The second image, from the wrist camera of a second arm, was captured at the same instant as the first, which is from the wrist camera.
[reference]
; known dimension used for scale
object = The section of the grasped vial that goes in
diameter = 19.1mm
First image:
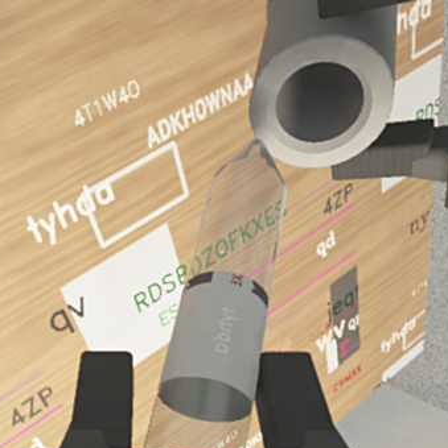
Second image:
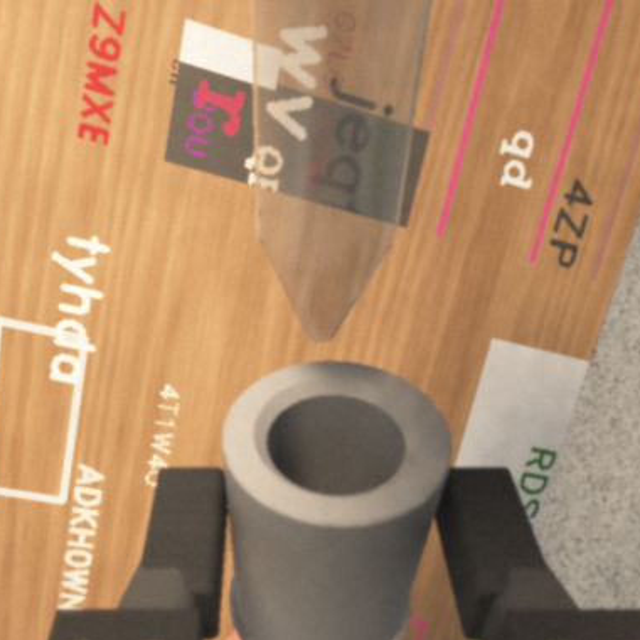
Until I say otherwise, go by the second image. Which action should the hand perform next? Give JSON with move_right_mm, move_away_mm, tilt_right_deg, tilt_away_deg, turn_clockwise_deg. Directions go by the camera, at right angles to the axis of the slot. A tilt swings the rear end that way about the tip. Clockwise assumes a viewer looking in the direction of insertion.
{"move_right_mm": 3.9, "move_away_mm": -14.6, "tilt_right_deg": 0, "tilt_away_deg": 0, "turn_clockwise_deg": 0}
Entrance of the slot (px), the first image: (317, 109)
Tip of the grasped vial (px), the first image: (256, 147)
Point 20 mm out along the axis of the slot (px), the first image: (310, 164)
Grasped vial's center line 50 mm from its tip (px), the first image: (225, 298)
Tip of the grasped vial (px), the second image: (319, 333)
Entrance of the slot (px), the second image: (336, 433)
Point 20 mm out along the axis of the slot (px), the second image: (348, 321)
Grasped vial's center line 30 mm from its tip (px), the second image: (332, 126)
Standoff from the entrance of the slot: 7.0 mm
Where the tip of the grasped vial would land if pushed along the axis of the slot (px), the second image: (317, 368)
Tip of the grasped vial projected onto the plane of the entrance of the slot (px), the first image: (260, 129)
